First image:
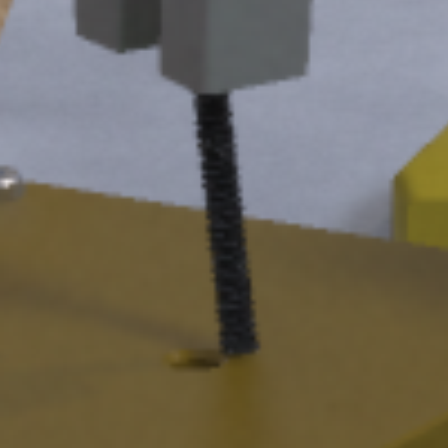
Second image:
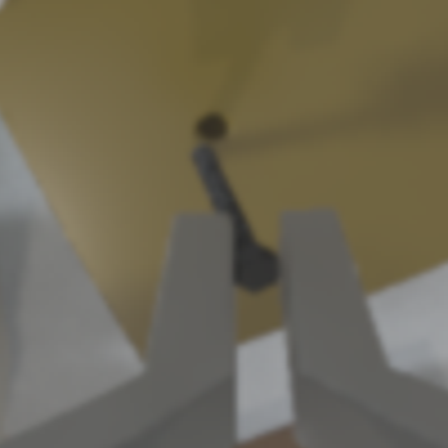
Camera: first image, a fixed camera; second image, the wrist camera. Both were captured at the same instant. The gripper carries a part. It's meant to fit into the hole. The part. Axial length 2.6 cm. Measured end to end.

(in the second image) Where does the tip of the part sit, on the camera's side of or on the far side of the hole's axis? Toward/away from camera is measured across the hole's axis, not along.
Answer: far side

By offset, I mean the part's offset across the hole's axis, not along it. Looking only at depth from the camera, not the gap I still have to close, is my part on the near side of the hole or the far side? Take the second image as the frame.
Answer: It's on the far side.

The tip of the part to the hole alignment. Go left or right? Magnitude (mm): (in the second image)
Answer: right, 2 mm
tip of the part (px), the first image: (239, 351)
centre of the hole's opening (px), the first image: (194, 359)
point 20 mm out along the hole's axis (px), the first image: (182, 95)
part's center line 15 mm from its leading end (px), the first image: (217, 151)
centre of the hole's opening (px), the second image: (213, 130)
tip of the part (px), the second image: (202, 153)
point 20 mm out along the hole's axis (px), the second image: (233, 220)
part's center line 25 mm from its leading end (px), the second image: (256, 271)
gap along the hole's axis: 0 mm
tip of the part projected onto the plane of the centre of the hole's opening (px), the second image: (202, 152)
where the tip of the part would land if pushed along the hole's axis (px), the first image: (240, 355)
